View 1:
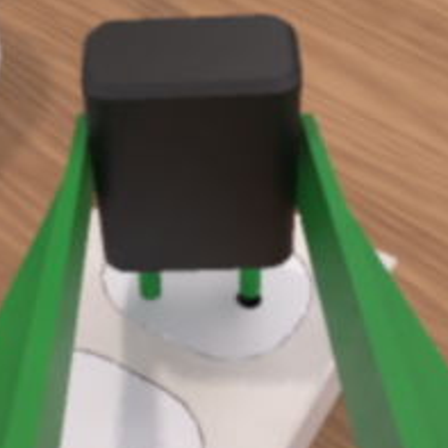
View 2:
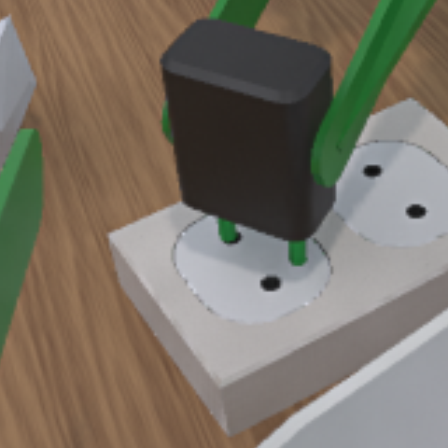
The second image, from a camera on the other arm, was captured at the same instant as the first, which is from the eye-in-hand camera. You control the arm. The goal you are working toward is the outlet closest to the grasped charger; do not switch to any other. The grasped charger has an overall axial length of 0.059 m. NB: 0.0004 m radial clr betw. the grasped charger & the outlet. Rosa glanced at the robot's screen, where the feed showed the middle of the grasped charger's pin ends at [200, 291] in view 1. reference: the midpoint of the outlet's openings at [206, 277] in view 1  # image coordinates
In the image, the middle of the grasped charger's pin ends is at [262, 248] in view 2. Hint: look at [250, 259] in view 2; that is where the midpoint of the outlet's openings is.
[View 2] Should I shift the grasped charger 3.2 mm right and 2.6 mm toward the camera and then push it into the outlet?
Not yet. That move goes the wrong way. Tilt the grasped charger's rear end 3 degrees away from the camera, pivoting on its tip. Twist it 32 degrees clockwise, as seen from its rear end. Shift the grasped charger 3.2 mm left and 2.6 mm toward the camera. Then guide it straight in.

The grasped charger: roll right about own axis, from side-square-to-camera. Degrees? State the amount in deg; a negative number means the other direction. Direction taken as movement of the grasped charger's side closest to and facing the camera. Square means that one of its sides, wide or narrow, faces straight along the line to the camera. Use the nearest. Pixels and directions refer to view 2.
-32
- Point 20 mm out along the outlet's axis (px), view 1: [209, 209]
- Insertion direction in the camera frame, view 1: [0.00, 0.73, 0.69]
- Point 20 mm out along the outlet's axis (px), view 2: [241, 197]
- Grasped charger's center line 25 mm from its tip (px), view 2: [255, 172]
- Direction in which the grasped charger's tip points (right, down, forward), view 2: [0.09, 0.74, 0.66]
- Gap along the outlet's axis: 0.7 mm
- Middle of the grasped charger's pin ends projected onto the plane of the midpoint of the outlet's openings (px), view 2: [263, 250]
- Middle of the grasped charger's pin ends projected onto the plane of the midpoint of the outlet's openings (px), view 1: [200, 294]

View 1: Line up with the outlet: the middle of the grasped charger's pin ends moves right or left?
Right
